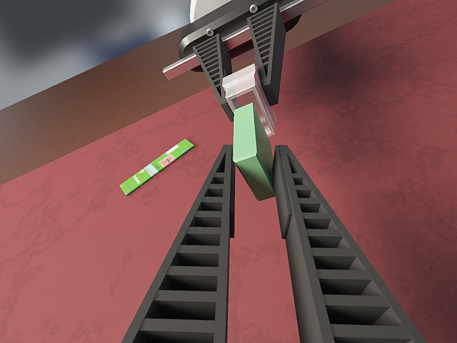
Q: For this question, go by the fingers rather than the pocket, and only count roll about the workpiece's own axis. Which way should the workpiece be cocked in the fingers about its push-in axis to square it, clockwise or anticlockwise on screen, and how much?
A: clockwise, 25°

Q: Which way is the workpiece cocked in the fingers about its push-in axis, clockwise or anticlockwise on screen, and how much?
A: anticlockwise, 25°

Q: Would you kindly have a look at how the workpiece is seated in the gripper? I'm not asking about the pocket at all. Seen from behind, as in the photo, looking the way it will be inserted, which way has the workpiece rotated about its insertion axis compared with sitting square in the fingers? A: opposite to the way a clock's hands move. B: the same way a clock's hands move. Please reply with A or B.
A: A
